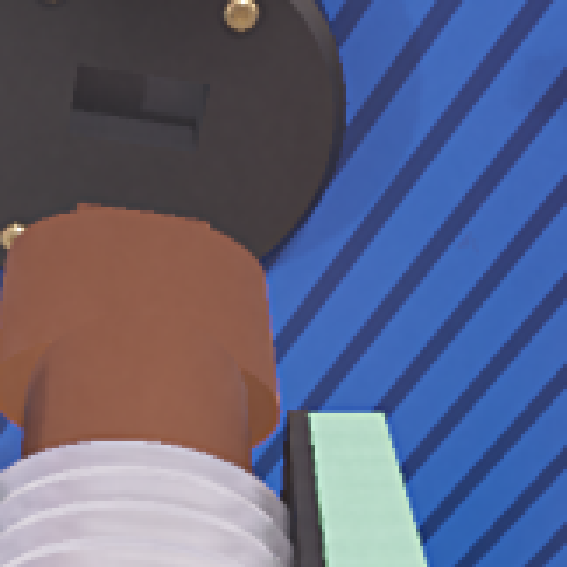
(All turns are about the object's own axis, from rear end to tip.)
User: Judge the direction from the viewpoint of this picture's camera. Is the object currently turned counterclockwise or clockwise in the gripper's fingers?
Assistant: Clockwise

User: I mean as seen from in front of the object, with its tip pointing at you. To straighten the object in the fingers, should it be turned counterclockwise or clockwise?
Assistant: Clockwise

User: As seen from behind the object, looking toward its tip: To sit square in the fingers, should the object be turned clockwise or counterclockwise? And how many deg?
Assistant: Counterclockwise, 10 deg

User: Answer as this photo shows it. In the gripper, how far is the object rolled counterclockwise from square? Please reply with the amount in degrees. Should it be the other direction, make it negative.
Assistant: -10
